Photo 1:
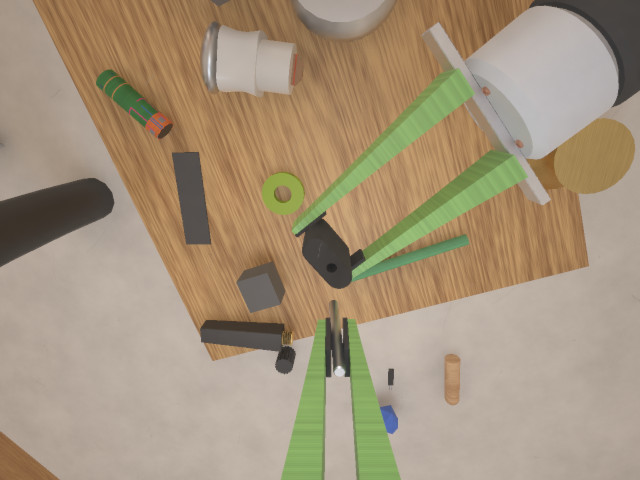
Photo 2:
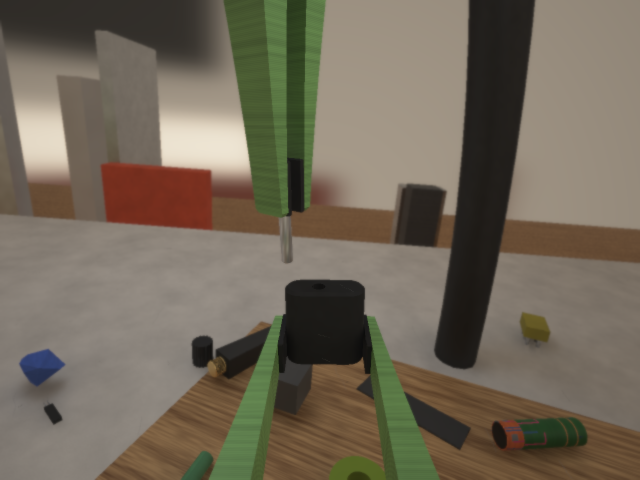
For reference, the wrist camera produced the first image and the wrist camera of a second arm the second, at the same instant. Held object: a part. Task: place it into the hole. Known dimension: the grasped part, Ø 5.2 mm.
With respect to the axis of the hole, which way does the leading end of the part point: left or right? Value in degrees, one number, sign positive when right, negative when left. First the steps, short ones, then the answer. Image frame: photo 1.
Leading end at (333, 303)
50 mm back along its center line: (339, 369)
If it were straight, that would be at (334, 369)
The difference has a component of 5.3 px right
At about 2.43 px/mm, that's 5.3 / 2.43 = 2.2 mm
Its rear end leans asin(2.2 / 50) = 3° that way, so its leading end points left
Answer: -3
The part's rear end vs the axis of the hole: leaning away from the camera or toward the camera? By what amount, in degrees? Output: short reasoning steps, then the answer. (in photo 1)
Leading end at (333, 303)
50 mm back along its center line: (339, 369)
If it were straight, that would be at (334, 369)
The difference has a component of 0.1 px toward the camera
At about 1.92 px/mm, that's 0.1 / 1.92 = 0.1 mm
Its rear end leans asin(0.1 / 50) = 0° that way
Answer: 0°
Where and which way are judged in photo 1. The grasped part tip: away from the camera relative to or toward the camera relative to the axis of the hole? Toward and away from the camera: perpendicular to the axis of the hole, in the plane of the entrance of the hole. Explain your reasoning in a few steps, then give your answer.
Photo 1: leading end at (333, 303), hole at (331, 268)
Photo 2: leading end at (287, 261), hole at (318, 286)
Let g be the gap along the axis, d the offset away from photo 1's camera, and s the offset to the right in photo 1
s ≈ 0.8 mm
In photo 1 it looks 19.1 mm out along the axis: 0.45 g + 0.89 d = 19.1
In photo 2 it looks 11.3 mm out along the axis: 0.9 g + 0.28 d - 0.34 s = 11.3
Solving: g = 7.3 mm, d = 17.8 mm
Answer: Away
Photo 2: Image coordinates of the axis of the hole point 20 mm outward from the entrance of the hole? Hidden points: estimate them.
(318, 242)
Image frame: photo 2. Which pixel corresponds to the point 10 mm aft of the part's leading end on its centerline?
(286, 240)
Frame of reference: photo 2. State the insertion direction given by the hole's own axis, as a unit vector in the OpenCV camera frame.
[0.00, 0.95, 0.30]
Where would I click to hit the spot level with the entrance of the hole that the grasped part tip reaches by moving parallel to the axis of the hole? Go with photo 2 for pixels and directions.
(287, 276)
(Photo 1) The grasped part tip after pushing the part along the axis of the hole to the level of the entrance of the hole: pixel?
(333, 296)
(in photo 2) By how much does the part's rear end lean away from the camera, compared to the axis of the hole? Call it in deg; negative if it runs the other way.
-2
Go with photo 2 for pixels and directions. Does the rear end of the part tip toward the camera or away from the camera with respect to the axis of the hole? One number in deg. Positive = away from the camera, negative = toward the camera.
-2
